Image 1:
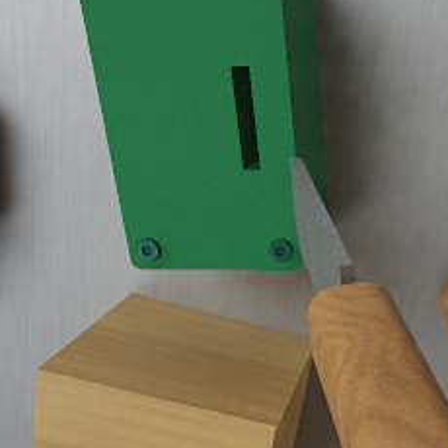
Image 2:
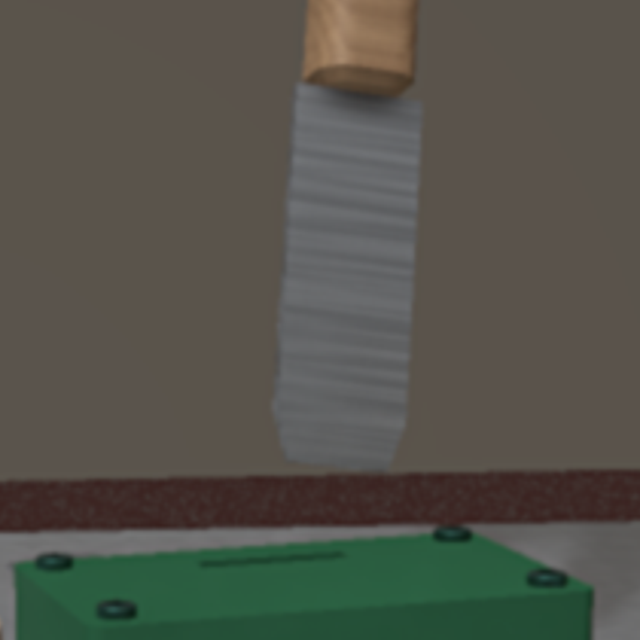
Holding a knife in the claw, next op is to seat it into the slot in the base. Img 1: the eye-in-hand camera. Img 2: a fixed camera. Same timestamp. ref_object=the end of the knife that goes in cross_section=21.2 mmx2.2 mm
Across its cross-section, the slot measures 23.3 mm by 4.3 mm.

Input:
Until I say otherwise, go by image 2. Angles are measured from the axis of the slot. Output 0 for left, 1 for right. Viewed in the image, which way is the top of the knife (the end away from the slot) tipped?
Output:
1
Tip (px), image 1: [295, 193]
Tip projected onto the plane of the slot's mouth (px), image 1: [304, 184]
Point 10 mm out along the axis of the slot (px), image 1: [234, 124]
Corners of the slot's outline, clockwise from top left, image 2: [194, 562], [340, 551], [350, 557], [203, 567]
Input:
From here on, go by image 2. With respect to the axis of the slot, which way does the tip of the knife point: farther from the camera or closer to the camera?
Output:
Closer
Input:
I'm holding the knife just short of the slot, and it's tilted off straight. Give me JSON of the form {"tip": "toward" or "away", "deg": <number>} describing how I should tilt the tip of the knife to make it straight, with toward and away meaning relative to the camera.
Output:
{"tip": "away", "deg": 21}
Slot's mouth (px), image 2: [272, 559]
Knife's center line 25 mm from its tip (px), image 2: [345, 311]
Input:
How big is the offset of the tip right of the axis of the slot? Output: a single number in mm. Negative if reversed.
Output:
9.7
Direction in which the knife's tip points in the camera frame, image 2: [-0.08, 0.99, -0.15]
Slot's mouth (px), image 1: [246, 119]
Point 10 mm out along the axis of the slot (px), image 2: [272, 495]
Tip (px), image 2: [336, 466]
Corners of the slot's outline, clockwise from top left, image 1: [230, 66], [249, 66], [260, 170], [243, 170]
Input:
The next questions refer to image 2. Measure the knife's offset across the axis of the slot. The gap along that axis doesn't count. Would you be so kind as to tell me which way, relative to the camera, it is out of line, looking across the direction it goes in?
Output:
Away from the camera
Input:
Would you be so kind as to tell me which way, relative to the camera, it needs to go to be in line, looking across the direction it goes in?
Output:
Toward the camera
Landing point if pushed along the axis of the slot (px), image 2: [336, 537]
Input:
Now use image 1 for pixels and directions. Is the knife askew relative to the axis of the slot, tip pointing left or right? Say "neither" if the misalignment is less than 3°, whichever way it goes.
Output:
Left
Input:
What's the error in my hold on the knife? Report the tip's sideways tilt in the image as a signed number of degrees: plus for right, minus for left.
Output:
-18°
